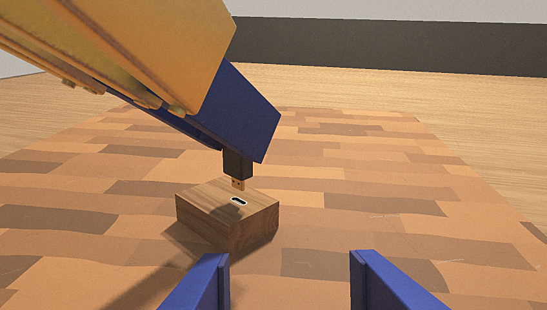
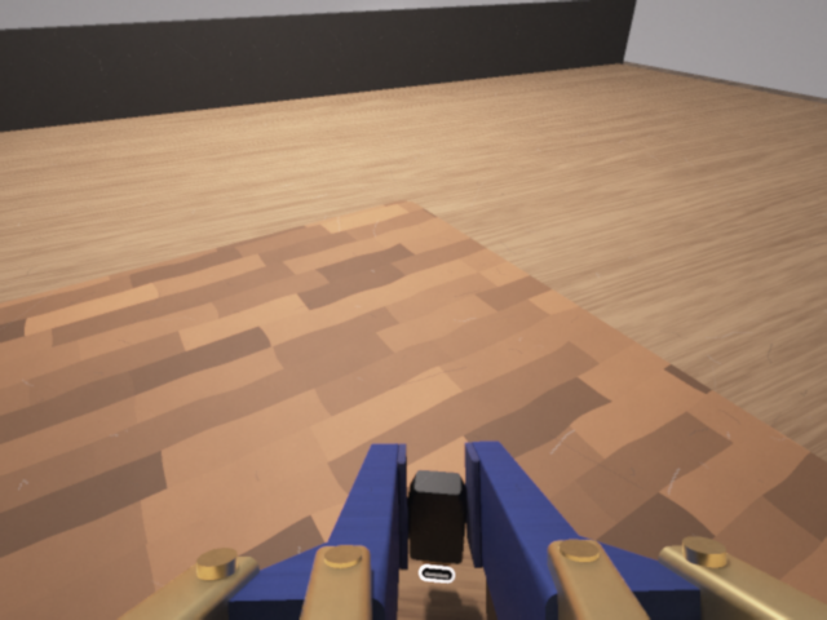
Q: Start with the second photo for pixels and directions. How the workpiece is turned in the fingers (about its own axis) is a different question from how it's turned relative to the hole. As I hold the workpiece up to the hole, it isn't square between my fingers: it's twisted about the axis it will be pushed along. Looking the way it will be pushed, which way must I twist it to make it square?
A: Counterclockwise
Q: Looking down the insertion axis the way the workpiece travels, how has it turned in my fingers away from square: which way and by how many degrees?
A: Clockwise, 7 degrees
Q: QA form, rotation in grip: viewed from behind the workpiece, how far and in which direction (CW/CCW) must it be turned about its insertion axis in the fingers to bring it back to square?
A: 7° CCW
